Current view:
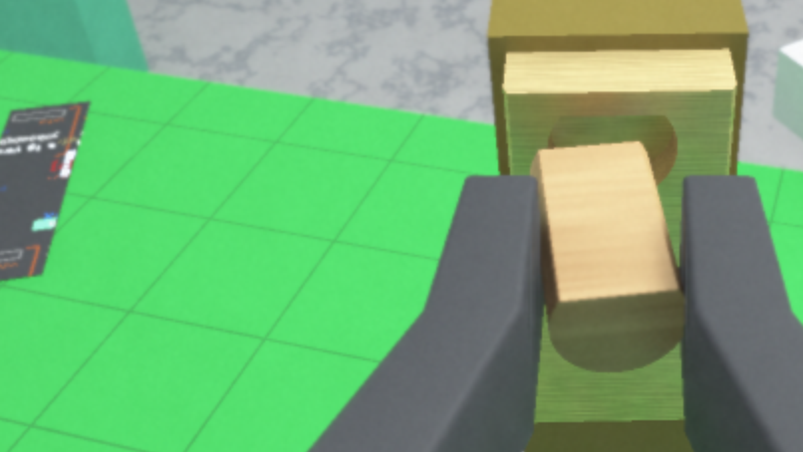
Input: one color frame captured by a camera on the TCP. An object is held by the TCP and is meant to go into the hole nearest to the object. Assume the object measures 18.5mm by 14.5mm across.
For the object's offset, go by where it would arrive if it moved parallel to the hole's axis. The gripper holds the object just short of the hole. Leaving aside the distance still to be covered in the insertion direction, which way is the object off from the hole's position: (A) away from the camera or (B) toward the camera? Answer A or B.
B
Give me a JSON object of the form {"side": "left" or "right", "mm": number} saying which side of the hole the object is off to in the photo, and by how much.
{"side": "left", "mm": 3.7}
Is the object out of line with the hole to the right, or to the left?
left
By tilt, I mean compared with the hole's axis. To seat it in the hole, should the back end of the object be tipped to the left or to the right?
left
